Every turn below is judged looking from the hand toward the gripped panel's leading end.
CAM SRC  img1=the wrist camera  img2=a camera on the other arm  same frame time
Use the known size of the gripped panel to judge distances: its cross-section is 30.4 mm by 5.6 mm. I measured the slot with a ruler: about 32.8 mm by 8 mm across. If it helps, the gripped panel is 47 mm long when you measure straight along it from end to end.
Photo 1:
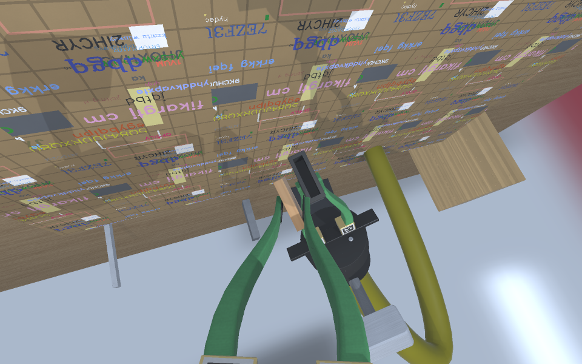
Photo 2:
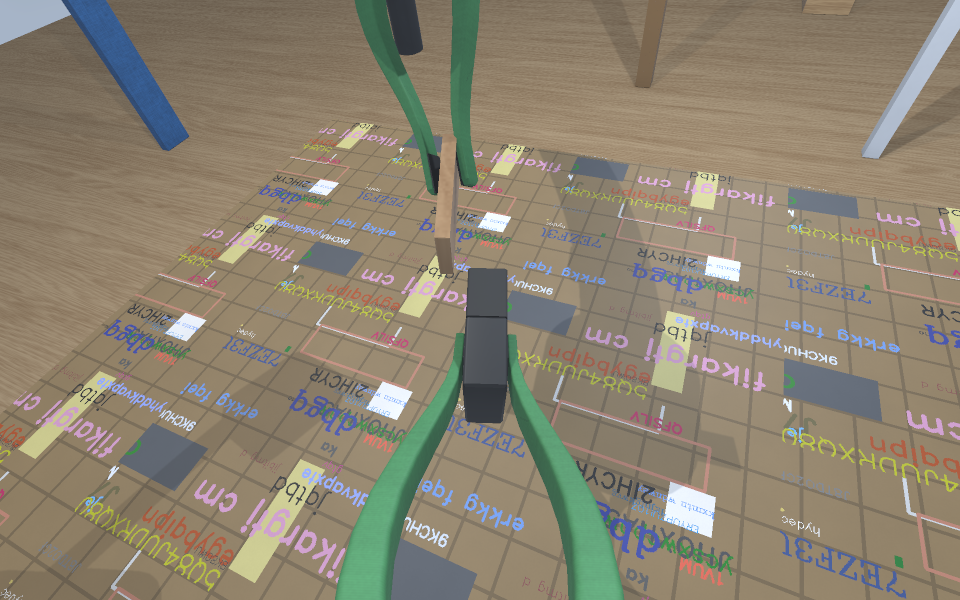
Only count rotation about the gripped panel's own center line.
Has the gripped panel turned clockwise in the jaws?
no
